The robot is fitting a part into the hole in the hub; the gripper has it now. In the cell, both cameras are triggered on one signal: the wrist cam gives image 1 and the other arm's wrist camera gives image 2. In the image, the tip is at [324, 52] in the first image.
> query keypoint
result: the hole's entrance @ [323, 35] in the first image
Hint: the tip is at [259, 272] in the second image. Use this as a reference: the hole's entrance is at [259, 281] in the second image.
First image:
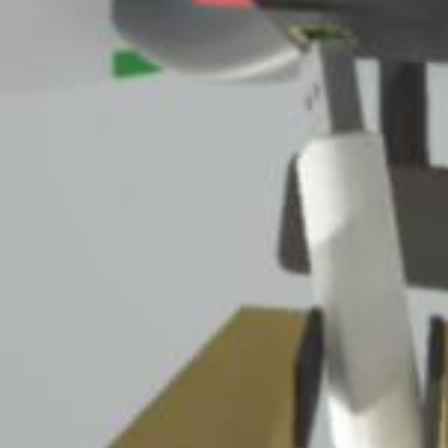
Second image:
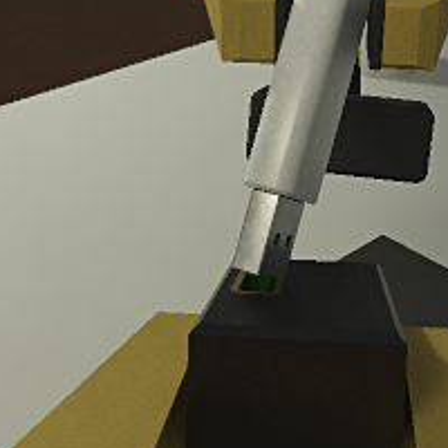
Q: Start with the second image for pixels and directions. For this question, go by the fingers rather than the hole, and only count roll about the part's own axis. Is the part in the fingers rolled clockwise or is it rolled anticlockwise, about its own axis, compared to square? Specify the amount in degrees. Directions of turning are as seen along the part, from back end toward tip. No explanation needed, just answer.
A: Clockwise, 17°
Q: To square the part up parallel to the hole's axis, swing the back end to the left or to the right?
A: Left
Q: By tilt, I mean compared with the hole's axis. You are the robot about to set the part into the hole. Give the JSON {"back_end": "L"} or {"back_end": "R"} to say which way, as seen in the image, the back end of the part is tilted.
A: {"back_end": "R"}
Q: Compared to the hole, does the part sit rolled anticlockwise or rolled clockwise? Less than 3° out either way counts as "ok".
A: Clockwise
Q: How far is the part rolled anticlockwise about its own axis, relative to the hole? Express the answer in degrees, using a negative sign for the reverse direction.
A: -18
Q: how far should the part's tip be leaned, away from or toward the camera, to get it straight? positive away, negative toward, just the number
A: +7°
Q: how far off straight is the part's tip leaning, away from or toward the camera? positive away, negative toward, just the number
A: -7°
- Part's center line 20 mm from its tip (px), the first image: [346, 209]
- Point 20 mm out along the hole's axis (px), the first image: [312, 197]
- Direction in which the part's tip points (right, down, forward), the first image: [-0.15, -0.96, 0.25]
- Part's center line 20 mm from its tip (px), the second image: [294, 144]
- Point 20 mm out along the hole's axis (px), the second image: [264, 150]
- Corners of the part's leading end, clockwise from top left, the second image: [230, 267], [259, 269], [285, 277], [258, 276]
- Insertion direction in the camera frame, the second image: [-0.04, 1.00, 0.07]
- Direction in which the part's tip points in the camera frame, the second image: [-0.27, 0.96, -0.06]
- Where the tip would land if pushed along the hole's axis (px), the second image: [258, 284]
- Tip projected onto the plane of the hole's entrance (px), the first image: [325, 37]
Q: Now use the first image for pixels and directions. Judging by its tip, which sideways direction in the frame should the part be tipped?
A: Right
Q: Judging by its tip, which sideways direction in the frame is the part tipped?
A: Left
